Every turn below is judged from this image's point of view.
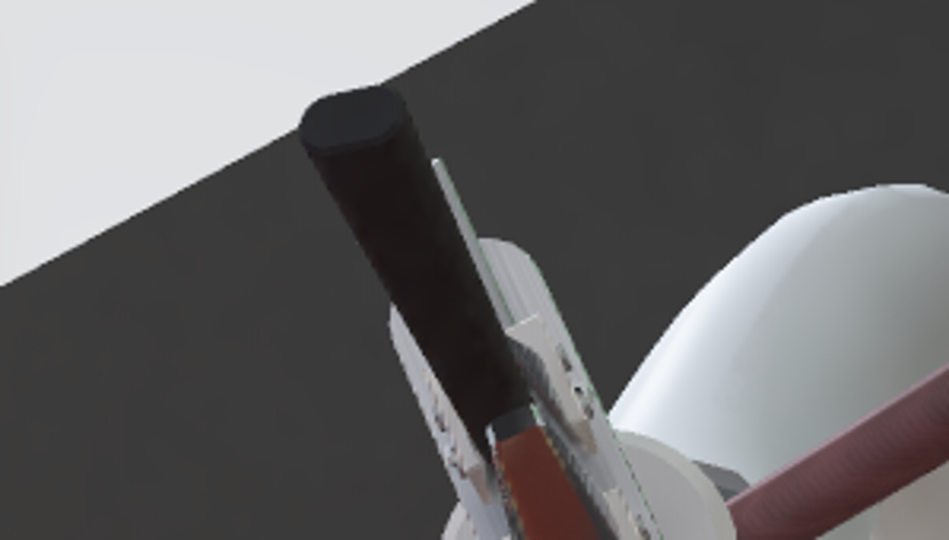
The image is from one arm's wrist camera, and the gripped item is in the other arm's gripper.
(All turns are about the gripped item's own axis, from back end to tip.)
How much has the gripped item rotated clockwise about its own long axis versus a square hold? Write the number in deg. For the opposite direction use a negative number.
+21
